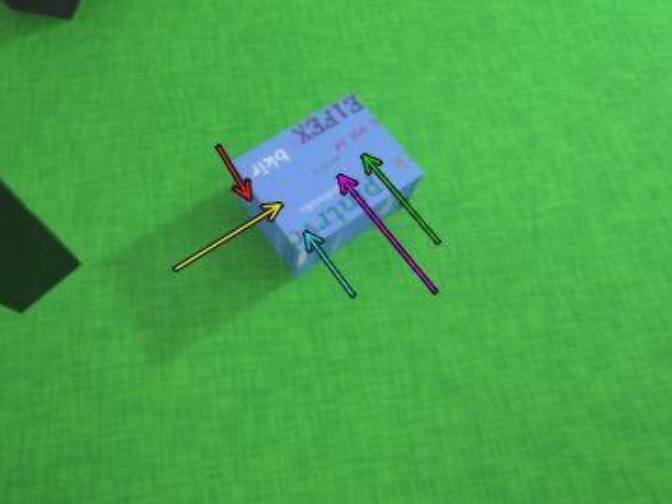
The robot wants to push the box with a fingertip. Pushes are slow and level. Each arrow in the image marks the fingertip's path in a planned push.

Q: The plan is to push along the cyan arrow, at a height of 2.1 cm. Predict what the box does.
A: It slides, and turns clockwise by about 15° (seen from above).
